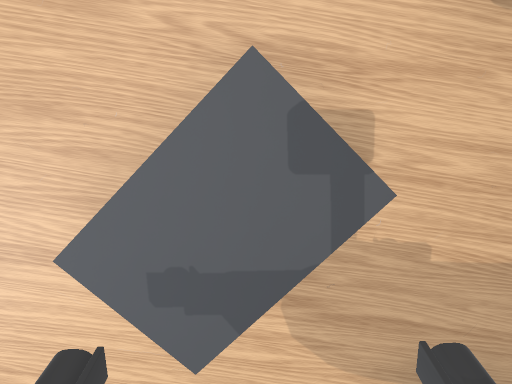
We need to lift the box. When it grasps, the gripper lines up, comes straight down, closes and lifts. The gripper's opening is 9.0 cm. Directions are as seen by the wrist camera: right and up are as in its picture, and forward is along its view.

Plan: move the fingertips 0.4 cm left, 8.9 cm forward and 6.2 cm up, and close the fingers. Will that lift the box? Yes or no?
No

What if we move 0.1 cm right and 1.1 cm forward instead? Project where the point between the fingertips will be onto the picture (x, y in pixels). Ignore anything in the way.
(264, 344)

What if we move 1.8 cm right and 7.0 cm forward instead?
(299, 297)

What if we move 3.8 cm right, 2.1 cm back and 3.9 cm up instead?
(420, 230)

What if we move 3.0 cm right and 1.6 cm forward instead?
(353, 339)

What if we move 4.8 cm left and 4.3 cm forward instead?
(138, 314)

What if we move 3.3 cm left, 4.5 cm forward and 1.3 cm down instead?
(176, 346)

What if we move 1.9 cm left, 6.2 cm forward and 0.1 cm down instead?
(215, 305)
